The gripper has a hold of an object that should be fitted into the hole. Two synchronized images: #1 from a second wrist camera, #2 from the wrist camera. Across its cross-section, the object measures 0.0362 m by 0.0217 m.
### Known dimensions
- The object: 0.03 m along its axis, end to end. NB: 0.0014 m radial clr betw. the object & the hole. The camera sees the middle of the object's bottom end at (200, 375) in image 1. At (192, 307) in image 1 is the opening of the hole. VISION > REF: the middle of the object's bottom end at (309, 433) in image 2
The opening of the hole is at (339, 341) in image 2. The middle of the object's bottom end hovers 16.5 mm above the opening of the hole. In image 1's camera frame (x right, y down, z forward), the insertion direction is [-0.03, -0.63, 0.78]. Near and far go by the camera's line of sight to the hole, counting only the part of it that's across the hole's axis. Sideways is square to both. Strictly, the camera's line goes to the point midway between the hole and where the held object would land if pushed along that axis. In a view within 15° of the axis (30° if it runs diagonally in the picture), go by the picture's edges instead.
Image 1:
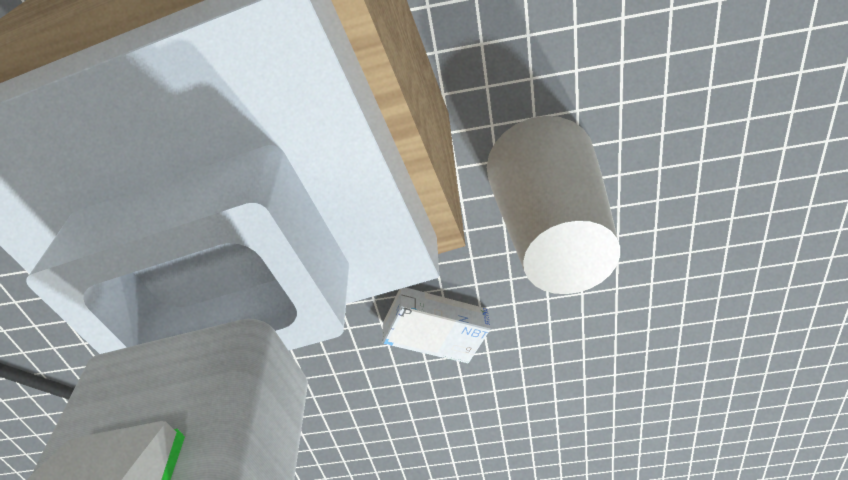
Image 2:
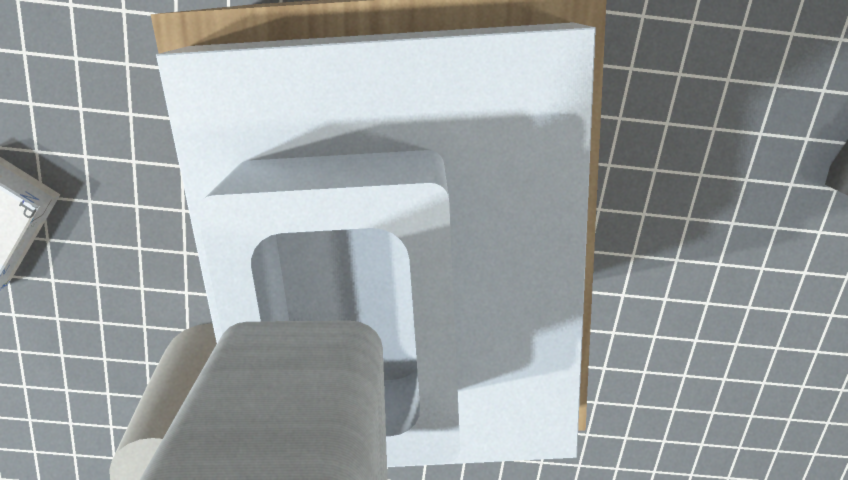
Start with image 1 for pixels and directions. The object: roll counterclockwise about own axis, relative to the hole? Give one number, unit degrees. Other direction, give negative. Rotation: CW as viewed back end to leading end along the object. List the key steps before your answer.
Across its leading end, its midline runs from (113, 395) to (291, 354)
Matched to the hole, that would run from (116, 398) to (288, 351)
So it's rolled about 3° clockwise
=> -3
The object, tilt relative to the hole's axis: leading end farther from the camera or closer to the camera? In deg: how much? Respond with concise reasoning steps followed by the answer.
Leading end at (200, 375)
10 mm back along its center line: (185, 421)
If it were straight, that would be at (185, 421)
The difference has a component of 0.0 px closer to the camera
At about 3.43 px/mm, that's 0.0 / 3.43 = 0.0 mm
Its back end leans asin(0.0 / 10) = 0° that way
=> 0°
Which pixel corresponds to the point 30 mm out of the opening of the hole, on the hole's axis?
(144, 436)
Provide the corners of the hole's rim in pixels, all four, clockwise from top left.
(71, 292), (246, 236), (306, 322), (146, 367)
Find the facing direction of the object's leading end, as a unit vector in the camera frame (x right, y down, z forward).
[-0.03, -0.63, 0.78]
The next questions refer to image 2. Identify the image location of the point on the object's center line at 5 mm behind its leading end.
(302, 457)
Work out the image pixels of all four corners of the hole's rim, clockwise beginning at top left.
(245, 235), (406, 226), (422, 434), (282, 441)
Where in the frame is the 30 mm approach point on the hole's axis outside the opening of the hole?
(309, 475)
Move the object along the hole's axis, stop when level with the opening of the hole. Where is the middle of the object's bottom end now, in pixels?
(325, 367)
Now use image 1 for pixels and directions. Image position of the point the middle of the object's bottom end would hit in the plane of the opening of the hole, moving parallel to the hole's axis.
(220, 311)
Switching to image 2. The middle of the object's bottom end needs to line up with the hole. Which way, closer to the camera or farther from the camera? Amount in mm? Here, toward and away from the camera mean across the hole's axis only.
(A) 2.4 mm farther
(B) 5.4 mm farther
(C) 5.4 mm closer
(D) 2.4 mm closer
C
